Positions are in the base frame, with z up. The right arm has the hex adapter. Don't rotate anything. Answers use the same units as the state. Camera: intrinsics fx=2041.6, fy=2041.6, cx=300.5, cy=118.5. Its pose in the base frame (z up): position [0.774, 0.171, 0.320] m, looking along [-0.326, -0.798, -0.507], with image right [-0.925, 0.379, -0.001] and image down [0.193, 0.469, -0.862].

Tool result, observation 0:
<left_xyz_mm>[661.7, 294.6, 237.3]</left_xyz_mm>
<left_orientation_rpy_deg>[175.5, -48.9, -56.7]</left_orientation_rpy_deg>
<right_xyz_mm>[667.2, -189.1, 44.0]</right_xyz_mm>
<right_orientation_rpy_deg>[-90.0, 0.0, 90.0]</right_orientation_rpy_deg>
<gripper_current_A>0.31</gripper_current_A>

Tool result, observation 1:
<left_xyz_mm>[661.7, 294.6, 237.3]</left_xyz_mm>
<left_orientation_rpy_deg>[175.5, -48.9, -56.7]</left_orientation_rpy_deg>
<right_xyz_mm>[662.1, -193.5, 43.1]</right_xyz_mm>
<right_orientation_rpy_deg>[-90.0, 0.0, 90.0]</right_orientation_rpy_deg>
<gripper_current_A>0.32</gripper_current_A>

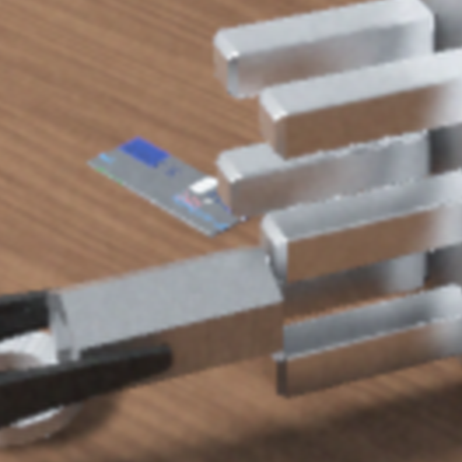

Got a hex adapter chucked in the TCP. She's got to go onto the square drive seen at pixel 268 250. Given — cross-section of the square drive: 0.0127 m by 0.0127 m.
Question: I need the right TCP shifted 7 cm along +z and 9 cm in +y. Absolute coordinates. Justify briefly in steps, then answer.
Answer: Now at [662.1, -193.5, 43.1]
Move by [0.0, 90.0, 70.0]
x: 662.1 + 0.0 = 662.1
y: -193.5 + 90.0 = -103.5
z: 43.1 + 70.0 = 113.1
Answer: [662.1, -103.5, 113.1]
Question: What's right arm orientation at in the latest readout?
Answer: [-90.0, 0.0, 90.0]
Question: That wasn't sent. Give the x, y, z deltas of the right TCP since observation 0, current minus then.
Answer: [-5.1, -4.4, -0.9]
